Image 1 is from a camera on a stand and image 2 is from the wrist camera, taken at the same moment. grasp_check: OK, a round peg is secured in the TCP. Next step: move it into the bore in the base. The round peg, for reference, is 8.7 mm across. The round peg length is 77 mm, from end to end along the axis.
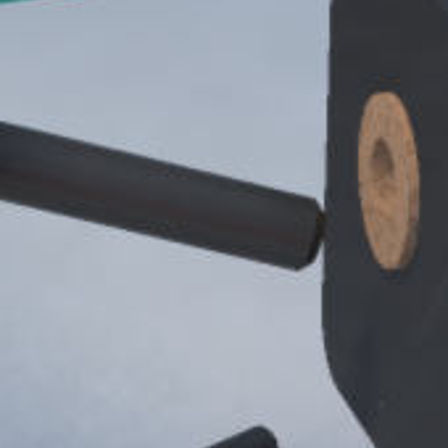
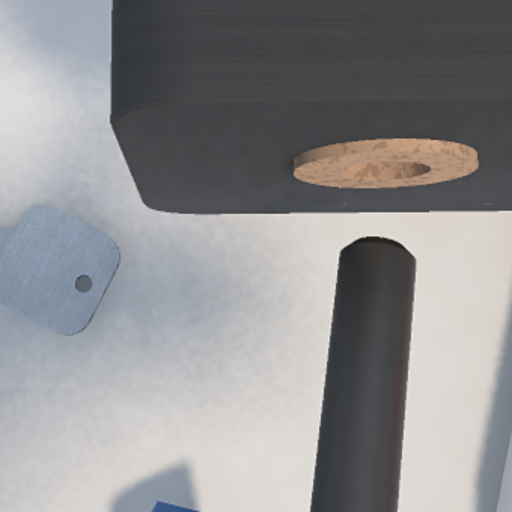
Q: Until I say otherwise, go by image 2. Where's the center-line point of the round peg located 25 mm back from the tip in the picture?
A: (357, 470)

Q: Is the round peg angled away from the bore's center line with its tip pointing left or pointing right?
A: right

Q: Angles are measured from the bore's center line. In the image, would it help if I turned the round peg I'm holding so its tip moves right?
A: No

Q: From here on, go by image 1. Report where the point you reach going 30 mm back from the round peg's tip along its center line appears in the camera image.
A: (65, 176)

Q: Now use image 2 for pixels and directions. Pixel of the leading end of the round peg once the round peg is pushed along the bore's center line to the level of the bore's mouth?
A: (375, 182)

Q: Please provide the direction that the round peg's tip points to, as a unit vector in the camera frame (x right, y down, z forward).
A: [0.17, -0.86, 0.49]

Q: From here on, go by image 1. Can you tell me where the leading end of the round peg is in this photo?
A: (318, 237)

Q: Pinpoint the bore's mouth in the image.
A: (382, 181)

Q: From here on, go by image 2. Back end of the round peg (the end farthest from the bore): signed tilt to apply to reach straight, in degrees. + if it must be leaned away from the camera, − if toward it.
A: 16°

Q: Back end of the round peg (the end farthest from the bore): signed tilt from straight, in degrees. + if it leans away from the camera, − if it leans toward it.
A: -16°

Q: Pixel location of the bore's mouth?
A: (384, 171)

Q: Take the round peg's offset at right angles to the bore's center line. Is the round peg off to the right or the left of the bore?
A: It's off to the left.

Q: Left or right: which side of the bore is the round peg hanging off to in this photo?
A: left

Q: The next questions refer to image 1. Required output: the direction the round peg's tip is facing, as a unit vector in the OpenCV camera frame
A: [0.95, 0.19, 0.25]

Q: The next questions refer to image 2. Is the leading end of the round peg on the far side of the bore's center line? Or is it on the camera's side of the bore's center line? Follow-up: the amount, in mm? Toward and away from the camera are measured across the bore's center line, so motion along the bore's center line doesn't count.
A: far side, 6.3 mm

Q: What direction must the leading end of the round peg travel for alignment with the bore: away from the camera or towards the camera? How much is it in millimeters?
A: towards, 6.3 mm

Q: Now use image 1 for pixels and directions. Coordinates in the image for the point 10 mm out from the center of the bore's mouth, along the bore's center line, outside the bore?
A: (299, 187)

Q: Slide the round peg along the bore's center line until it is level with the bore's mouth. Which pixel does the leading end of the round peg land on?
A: (380, 233)

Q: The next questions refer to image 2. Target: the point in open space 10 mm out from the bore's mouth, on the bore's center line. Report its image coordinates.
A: (389, 261)

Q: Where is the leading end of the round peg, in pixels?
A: (378, 247)

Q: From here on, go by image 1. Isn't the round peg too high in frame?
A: No

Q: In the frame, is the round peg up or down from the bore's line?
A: It's down from the line in the frame.

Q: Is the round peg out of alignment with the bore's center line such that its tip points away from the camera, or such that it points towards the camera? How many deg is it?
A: towards, 4°
